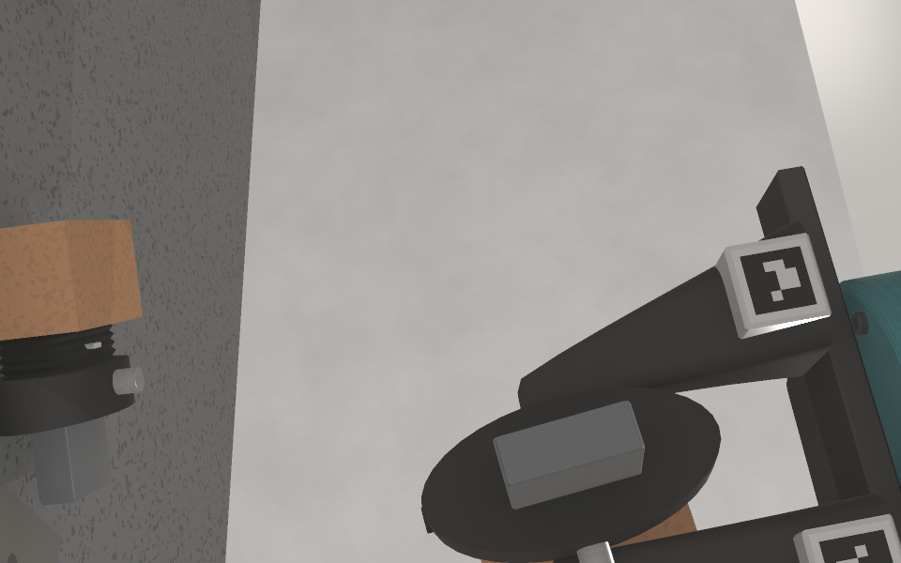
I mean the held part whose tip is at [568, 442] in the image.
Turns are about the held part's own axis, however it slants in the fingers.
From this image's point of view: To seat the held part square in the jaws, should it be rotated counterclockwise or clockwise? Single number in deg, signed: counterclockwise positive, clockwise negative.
-4
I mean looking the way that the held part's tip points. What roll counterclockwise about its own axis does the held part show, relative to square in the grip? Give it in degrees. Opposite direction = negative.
-4
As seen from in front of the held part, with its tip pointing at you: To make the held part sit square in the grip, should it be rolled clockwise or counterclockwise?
Clockwise
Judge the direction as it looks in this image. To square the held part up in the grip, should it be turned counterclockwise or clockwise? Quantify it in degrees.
Clockwise, 4 degrees
